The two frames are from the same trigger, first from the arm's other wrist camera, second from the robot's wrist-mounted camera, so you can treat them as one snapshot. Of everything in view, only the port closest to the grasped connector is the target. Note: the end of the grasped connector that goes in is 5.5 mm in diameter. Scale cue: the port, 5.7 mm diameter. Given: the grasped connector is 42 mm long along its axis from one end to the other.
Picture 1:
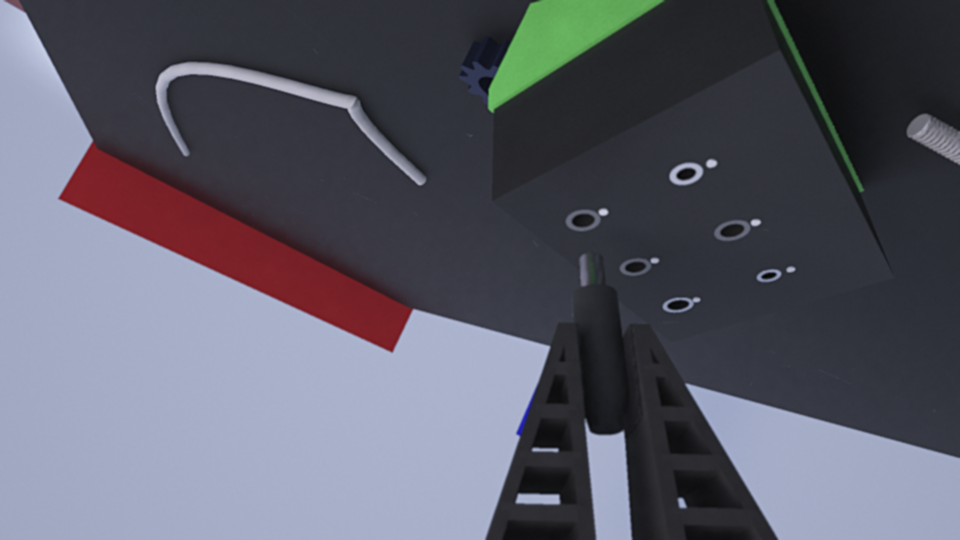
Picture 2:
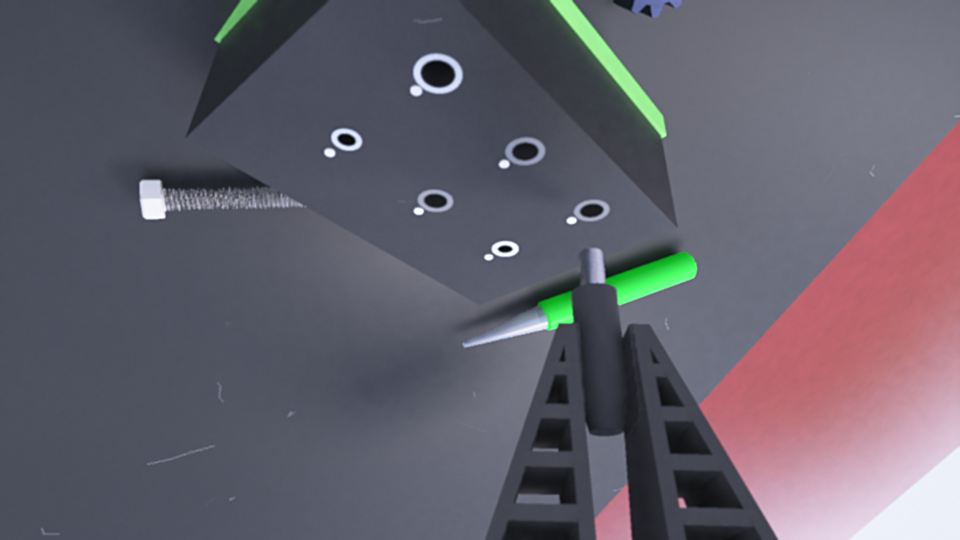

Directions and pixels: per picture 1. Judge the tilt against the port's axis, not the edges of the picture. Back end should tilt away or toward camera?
away

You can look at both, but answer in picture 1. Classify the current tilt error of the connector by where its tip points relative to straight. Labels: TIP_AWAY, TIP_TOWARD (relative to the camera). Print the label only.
TIP_AWAY

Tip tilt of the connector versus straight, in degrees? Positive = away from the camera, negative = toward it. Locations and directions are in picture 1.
+2°

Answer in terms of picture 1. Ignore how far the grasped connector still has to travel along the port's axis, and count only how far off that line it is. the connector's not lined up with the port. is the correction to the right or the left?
to the left
